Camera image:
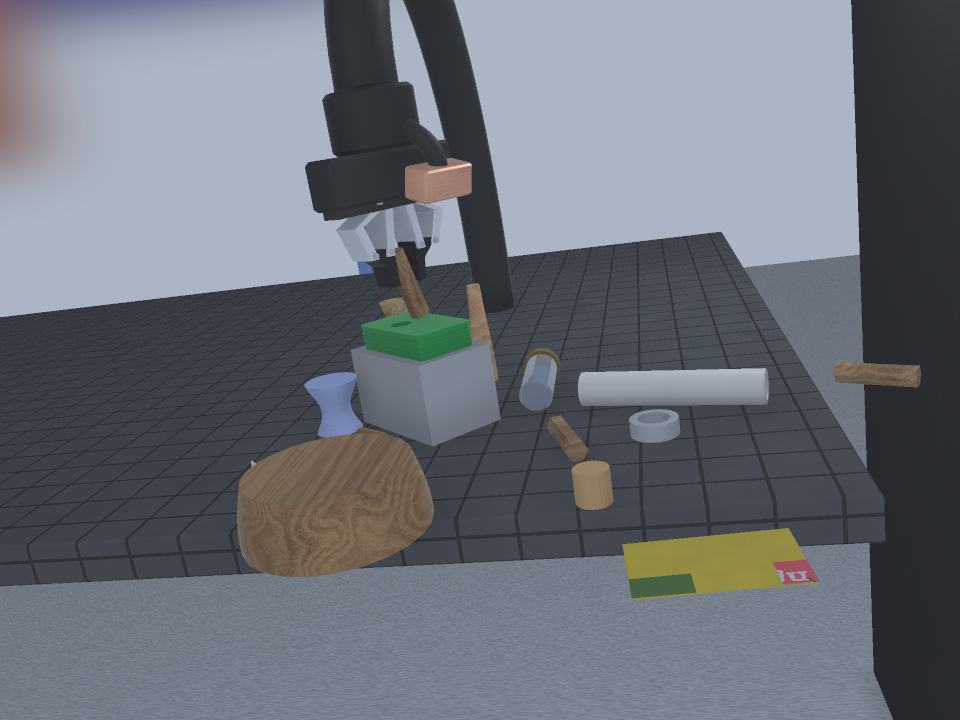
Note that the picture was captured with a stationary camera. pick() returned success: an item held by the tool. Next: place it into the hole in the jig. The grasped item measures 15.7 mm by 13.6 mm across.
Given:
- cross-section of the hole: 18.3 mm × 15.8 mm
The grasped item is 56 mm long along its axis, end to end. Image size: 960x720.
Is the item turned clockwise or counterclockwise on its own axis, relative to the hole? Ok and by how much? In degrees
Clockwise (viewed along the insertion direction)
7 degrees counterclockwise
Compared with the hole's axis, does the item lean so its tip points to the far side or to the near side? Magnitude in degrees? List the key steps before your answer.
If it were straight, the item would be seen about 78° from end-on
It's seen about 67° from end-on
Its tail end leans 78 - 67 = 11° to the near side, so its tip points to the far side
So: 11 degrees to the far side
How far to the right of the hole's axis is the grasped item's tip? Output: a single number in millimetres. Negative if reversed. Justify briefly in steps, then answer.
Tip at [420, 314], hole at [400, 324]
Gap along the axis ≈ 3.6 mm
Pushed straight in, it lands at [421, 318]
Its miss has a component of 21.2 px right
Scale that way ≈ 1.28 px/mm
Offset = 21.2 / 1.28 = 16.6 mm
So: 16.6
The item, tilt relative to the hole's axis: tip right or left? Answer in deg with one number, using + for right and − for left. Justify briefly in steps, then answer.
Tip at [420, 314]
50 mm back along its center line: [396, 258]
If it were straight, that would be at [410, 251]
The difference has a component of 14.9 px left
At about 1.3 px/mm, that's 14.9 / 1.3 = 11.5 mm
Its tail end leans asin(11.5 / 50) = 13° that way, so its tip points right
So: 13
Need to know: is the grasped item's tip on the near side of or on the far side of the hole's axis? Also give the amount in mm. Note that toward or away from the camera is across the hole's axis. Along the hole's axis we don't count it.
Unclear from this view: somewhere between 3.0 mm to the far side and 19.0 mm to the far side. I'd look again from closer, or from another side.
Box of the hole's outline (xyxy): [389, 321, 411, 327]
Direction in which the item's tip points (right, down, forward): [0.34, 0.82, 0.46]
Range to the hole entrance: 69.9 cm
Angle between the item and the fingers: 18 degrees
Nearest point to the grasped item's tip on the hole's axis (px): [400, 319]
